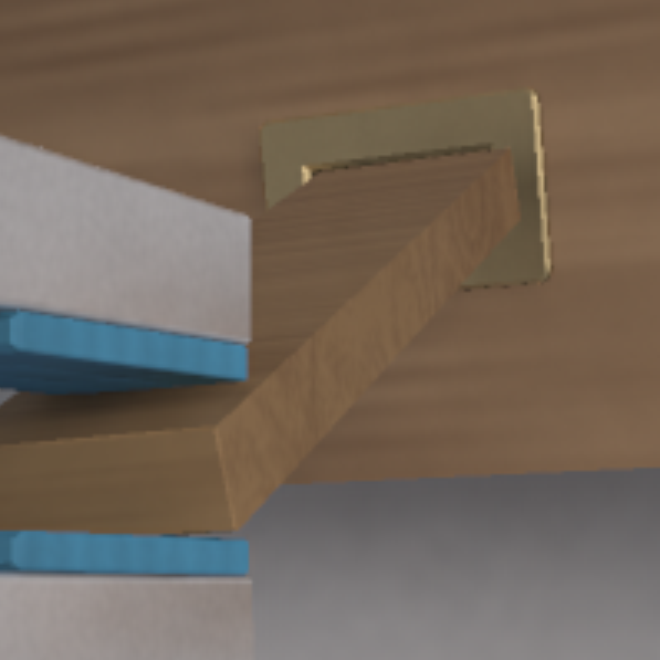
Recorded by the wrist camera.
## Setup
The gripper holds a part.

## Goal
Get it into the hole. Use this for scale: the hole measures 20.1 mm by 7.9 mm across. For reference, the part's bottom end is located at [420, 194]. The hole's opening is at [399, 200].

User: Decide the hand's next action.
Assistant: Swing the part's tail end 12 deg up in the image and 11 deg farther from the camera, pivoting on its tip. Shift the part 5.7 mm farther from the camera. Then guide it straight in.
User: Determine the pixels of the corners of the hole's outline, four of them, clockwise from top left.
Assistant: [307, 170], [487, 149], [494, 230], [314, 248]
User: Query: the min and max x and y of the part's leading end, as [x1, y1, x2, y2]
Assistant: [320, 147, 521, 240]
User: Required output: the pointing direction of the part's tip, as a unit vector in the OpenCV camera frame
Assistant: [0.26, -0.39, 0.88]
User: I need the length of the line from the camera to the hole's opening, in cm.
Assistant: 23.6 cm
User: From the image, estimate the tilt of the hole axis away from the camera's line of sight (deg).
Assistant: 25 deg
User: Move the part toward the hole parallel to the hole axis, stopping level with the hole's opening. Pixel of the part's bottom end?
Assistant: [450, 194]
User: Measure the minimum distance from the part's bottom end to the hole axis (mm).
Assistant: 5.7 mm
